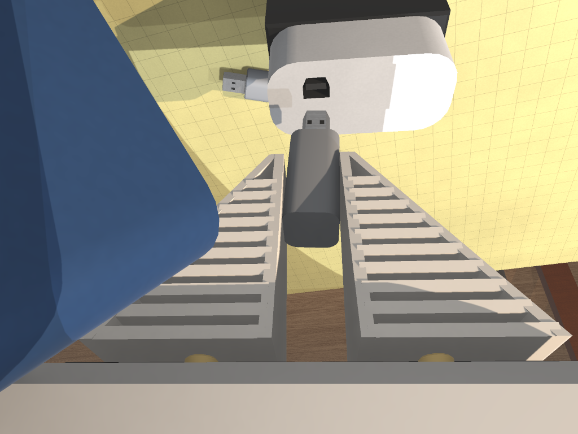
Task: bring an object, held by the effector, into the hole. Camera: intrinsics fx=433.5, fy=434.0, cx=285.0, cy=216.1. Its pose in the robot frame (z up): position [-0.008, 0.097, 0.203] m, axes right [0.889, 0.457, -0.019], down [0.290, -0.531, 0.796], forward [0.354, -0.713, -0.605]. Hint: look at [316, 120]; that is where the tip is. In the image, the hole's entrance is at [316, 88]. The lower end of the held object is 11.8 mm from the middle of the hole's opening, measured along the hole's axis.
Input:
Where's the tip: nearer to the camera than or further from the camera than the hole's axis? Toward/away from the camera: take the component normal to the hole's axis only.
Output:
further

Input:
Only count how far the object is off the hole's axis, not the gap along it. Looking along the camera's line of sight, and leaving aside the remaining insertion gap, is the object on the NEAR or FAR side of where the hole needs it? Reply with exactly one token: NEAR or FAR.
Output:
FAR

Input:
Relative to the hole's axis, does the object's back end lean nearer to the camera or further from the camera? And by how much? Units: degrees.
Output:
nearer, 4°

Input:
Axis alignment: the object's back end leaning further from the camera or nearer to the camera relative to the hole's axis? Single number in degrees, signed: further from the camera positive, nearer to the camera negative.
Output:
-4

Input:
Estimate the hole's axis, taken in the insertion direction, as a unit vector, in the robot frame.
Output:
[0.00, 0.00, -1.00]

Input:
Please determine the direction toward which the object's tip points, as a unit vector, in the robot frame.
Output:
[0.08, -0.03, -1.00]

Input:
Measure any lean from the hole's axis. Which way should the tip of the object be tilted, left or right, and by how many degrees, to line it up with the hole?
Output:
Left, 3 degrees

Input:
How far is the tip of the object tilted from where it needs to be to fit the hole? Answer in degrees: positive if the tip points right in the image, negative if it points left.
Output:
+3°

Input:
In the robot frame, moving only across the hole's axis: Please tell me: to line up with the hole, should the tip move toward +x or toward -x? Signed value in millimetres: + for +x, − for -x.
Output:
-1

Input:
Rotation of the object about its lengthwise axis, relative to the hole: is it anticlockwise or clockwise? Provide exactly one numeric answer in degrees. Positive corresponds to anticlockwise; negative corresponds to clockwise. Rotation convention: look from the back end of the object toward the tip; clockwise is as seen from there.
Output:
-1

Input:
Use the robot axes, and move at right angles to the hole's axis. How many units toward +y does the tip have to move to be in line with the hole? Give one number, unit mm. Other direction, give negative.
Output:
2
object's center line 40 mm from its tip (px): [311, 222]
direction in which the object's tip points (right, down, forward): [0.08, -0.76, 0.65]
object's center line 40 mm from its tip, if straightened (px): [320, 229]
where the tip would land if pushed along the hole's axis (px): [315, 95]
